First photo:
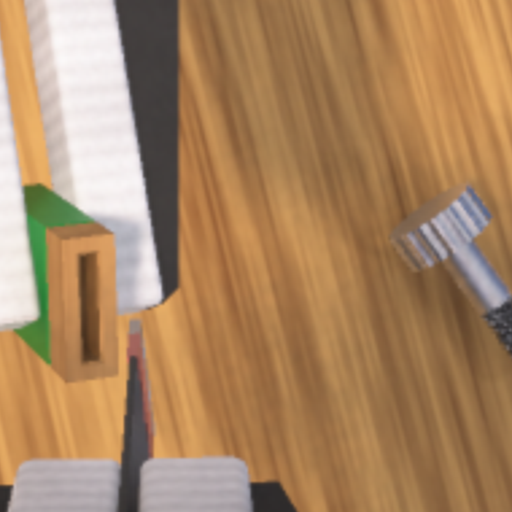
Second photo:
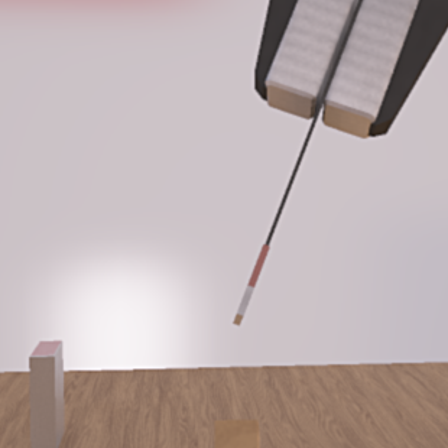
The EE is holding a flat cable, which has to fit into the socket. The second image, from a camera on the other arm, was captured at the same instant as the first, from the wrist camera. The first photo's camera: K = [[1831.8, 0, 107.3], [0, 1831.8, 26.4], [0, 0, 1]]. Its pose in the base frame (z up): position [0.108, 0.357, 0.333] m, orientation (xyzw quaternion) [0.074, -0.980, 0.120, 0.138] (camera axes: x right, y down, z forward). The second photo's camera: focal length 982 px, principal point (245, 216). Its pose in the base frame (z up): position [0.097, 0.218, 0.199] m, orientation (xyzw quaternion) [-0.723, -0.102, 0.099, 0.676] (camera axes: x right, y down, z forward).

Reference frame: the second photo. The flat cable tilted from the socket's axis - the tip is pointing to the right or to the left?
Left
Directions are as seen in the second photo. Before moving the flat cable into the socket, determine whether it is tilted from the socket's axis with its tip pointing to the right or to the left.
Left
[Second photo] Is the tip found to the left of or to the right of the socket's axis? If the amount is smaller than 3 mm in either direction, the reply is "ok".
ok
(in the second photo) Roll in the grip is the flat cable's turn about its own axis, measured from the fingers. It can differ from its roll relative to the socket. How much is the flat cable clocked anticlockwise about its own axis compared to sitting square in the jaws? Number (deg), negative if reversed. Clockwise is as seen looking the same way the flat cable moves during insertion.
+5.5
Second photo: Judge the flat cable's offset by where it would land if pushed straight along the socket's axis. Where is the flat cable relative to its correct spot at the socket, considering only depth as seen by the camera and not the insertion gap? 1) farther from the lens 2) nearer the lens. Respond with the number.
1
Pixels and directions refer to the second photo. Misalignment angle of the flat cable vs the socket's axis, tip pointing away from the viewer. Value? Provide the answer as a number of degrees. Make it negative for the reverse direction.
+0.7
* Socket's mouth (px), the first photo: (90, 308)
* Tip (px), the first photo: (142, 372)
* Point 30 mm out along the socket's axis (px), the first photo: (212, 410)
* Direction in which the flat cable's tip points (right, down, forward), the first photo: [0.04, -0.15, 0.99]
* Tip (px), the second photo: (238, 319)
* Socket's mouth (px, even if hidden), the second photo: (238, 424)
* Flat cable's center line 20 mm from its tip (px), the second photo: (288, 188)
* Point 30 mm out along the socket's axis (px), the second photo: (235, 203)
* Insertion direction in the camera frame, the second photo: [0.01, 0.96, -0.28]
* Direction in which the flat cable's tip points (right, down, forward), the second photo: [-0.35, 0.90, -0.25]
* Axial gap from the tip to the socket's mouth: 14.0 mm
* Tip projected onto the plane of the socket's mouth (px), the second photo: (239, 425)
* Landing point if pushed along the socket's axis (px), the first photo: (90, 328)
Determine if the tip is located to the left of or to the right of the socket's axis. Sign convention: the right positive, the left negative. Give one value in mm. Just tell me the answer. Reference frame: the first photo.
0.0
